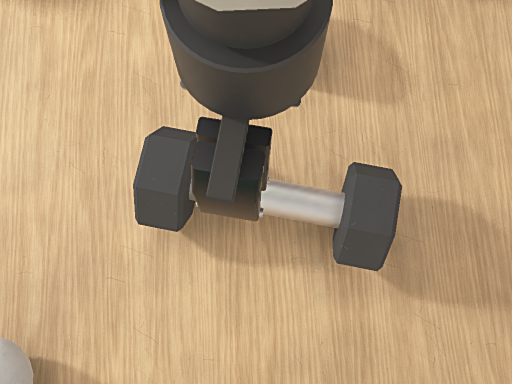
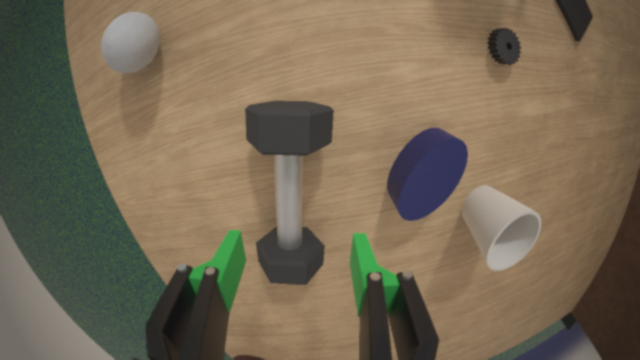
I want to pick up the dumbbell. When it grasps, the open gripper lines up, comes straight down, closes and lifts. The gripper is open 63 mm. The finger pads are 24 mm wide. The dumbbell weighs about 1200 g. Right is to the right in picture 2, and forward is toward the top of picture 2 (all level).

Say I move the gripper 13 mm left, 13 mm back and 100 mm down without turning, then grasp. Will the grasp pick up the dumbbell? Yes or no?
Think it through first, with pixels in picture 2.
Open fingertips: (258, 189) and (324, 190)
Their height above the table: 13 mm
Way in: clear.
The fingers overlap it by 29 mm from their tips.
Width at the pads: 23 mm
Once gripped, the pads press on it head-on.
Weight: about 1200 g
Center of mass: (288, 198), 0 mm horizontally from the middle of where it's gripped
The pads can hold that.
Answer: Yes

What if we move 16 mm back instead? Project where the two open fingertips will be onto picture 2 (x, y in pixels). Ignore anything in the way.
(248, 265) and (349, 267)

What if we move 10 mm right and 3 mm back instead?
(260, 250) and (367, 252)

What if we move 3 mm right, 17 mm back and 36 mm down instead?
(263, 234) and (348, 235)

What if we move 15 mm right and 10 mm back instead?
(270, 259) and (374, 260)
